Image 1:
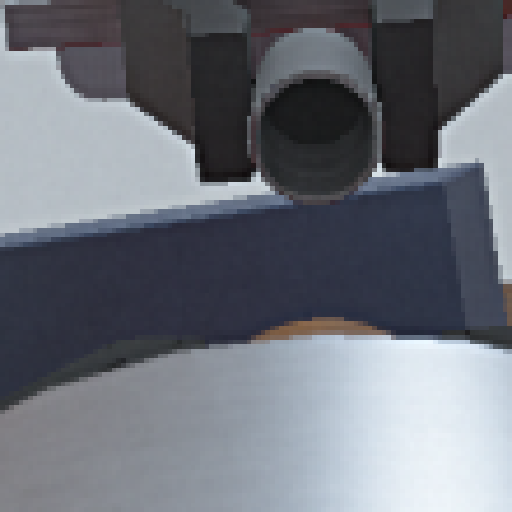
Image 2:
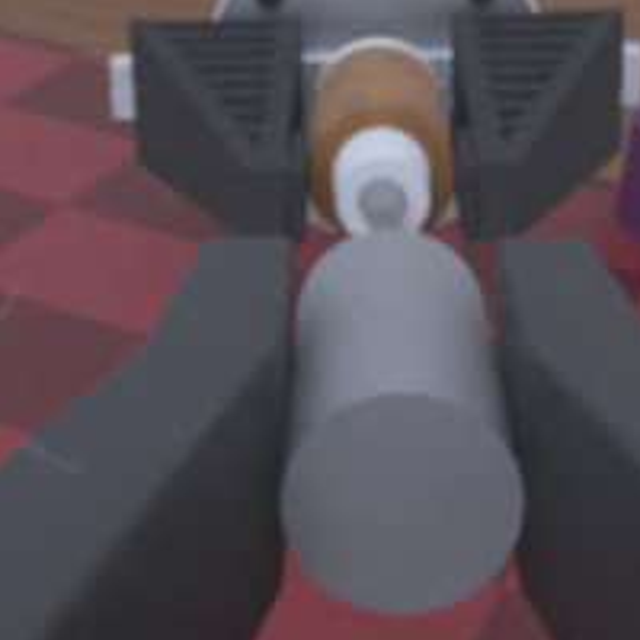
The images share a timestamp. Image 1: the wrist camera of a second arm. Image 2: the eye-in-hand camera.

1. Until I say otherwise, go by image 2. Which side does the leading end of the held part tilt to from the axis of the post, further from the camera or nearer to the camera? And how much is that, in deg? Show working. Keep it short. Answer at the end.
Leading end at x=390, y=316
30 mm back along its center line: x=399, y=466
If it were straight, that would be at x=397, y=467
The difference has a component of 0.8 px nearer to the camera
At about 13.22 px/mm, that's 0.8 / 13.22 = 0.1 mm
Its tail end leans asin(0.1 / 30) = 0° that way
Final answer: 0°
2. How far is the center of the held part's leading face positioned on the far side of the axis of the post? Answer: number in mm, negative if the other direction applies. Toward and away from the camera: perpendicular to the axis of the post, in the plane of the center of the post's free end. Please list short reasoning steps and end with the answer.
Image 2: leading end at x=390, y=316, post at x=383, y=221
Image 1: leading end at x=316, y=138, post at x=322, y=354
Let g be the gap along the axis, d the offset away from image 2's camera, and s the offset to the right in image 2
s ≈ 0.2 mm
In image 2 it looks 8.2 mm out along the axis: 0.3 g + 0.95 d = 8.2
In image 1 it looks 25.4 mm out along the axis: 0.32 g - 0.95 d + 0.02 s = 25.4
Solving: g = 54.2 mm, d = -8.5 mm
Final answer: -8.5
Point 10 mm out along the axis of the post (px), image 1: x=321, y=320
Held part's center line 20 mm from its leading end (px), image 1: x=314, y=107
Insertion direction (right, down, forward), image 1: [-0.04, 0.36, -0.93]
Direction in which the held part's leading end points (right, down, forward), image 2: [0.00, -0.24, 0.97]
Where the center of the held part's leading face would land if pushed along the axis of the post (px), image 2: x=382, y=153
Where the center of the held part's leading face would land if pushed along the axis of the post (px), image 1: x=319, y=262
